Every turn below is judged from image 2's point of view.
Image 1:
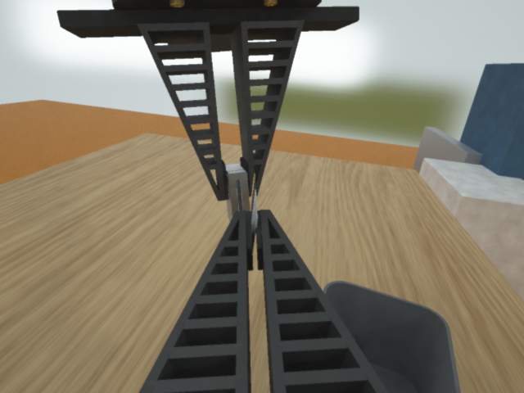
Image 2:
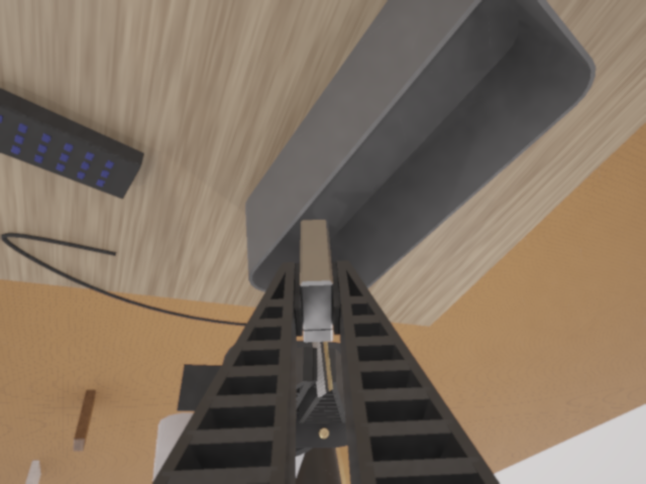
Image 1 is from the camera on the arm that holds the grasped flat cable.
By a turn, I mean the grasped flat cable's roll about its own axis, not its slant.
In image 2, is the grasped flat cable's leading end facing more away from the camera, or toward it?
Toward

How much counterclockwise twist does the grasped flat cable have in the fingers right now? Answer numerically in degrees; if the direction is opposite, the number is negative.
7

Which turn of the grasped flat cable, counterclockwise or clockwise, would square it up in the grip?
Clockwise
